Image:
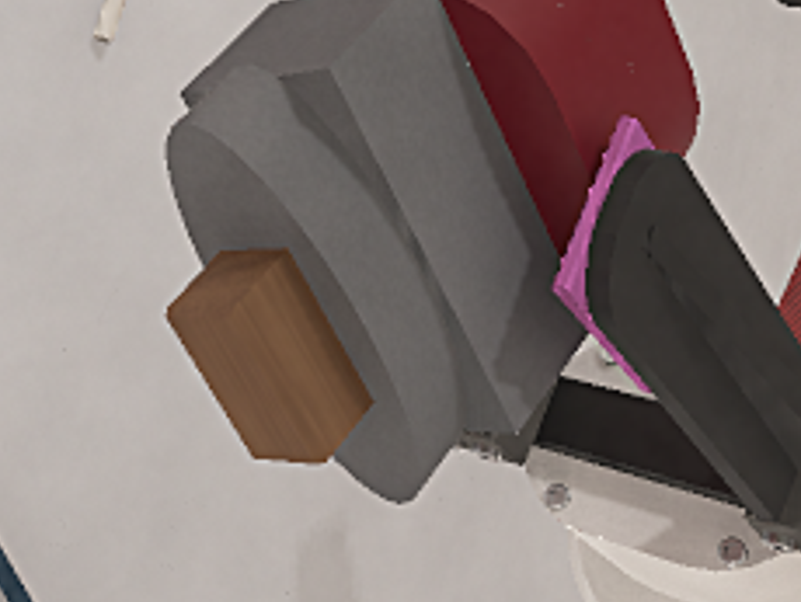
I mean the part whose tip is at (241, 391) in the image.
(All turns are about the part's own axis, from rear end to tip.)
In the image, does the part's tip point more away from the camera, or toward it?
Toward

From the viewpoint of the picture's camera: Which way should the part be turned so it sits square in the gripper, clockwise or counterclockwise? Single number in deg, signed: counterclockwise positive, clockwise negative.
-16

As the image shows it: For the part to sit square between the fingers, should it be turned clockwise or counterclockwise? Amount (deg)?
Clockwise, 16°
